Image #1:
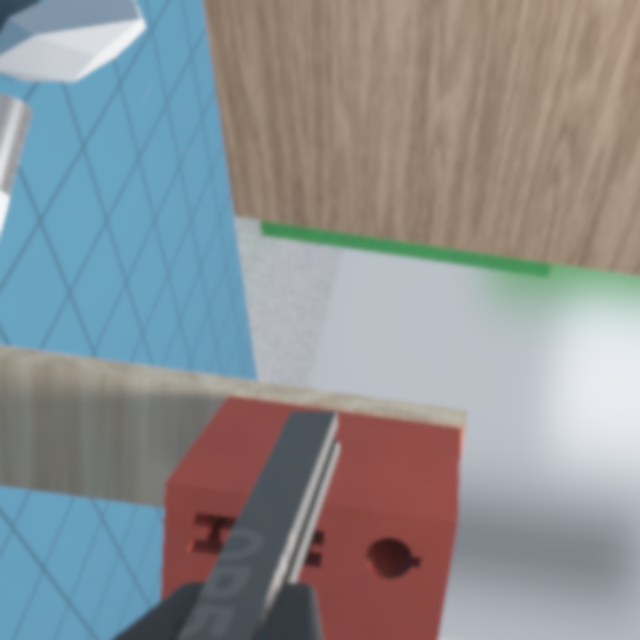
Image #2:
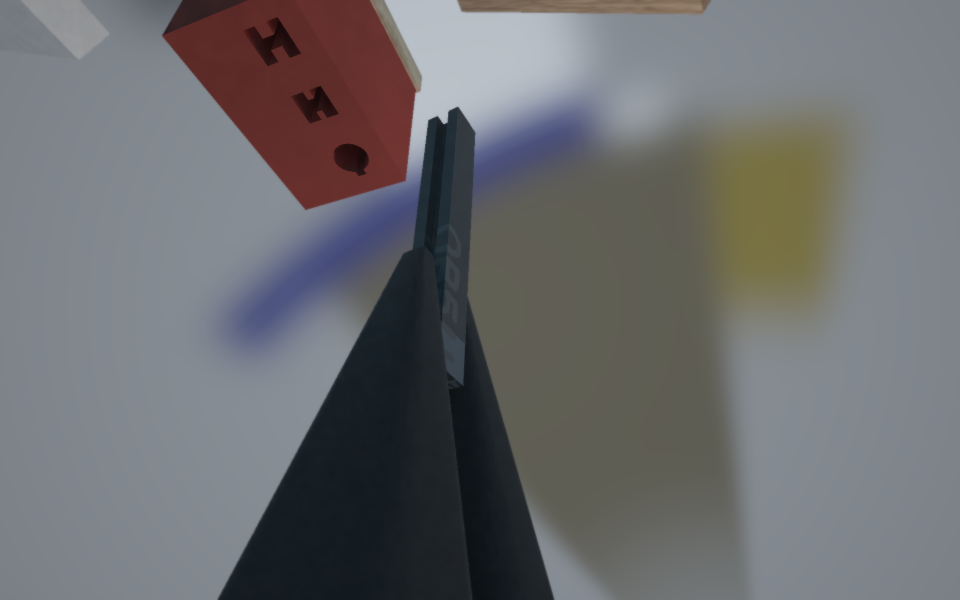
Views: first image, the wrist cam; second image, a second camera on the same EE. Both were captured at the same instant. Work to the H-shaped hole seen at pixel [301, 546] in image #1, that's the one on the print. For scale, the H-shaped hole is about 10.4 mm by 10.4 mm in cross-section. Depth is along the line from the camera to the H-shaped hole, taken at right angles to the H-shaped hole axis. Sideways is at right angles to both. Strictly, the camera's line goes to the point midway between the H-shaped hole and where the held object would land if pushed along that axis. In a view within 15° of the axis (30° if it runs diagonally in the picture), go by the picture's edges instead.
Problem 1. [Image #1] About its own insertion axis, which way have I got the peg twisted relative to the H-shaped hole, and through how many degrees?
Counterclockwise, through 8 degrees.
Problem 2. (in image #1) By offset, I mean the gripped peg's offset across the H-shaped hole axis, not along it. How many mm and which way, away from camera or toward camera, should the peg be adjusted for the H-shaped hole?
43.9 mm away from the camera.
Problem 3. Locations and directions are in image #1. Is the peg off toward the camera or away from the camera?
toward the camera
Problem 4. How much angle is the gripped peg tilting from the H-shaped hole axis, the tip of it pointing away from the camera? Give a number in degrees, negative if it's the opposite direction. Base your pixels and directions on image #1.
-1
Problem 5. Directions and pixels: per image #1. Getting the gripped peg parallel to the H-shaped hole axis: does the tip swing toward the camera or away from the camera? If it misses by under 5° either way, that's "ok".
ok
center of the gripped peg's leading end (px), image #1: [315, 431]
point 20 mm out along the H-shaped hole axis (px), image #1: [283, 598]
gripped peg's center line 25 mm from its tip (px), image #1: [287, 498]
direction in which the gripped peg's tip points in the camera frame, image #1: [0.01, -0.32, 0.95]
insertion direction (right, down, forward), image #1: [0.01, -0.30, 0.95]
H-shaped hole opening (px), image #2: [315, 105]
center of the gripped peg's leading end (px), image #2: [451, 126]
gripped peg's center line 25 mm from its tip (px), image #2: [446, 192]
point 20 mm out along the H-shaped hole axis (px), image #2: [303, 147]
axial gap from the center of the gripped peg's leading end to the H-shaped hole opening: 25.5 mm
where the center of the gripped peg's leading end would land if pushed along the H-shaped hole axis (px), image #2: [454, 70]
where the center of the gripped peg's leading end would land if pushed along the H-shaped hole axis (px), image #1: [335, 383]
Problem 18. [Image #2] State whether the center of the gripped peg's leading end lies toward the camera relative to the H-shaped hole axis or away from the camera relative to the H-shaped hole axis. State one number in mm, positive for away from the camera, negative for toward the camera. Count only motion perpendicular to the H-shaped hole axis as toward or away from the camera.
-22.4
